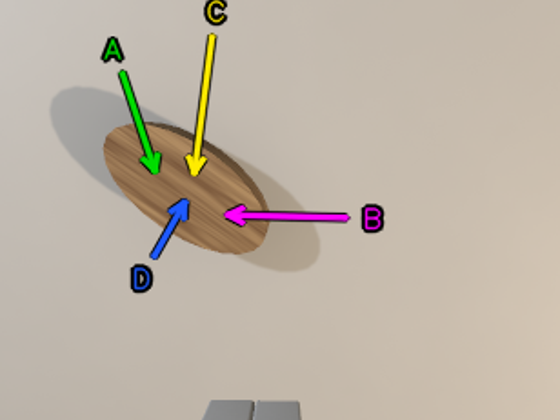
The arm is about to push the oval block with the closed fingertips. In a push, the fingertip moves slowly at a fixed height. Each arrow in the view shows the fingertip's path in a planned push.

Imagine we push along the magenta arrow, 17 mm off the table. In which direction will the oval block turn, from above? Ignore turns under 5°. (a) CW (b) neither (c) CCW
a
